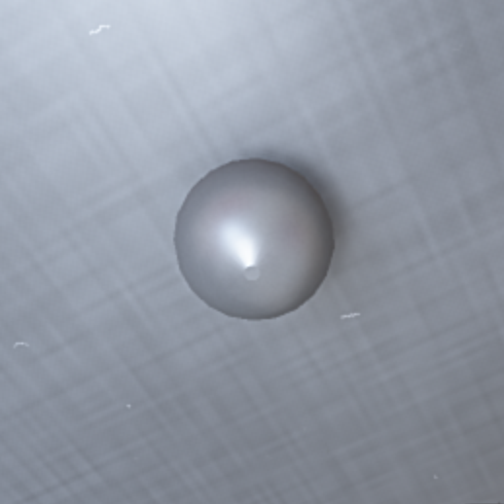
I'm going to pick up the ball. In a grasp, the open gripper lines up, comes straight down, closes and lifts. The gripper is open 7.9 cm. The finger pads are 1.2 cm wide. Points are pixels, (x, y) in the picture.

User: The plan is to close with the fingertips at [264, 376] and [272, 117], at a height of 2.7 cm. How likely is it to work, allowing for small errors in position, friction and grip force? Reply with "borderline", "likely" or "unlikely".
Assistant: likely
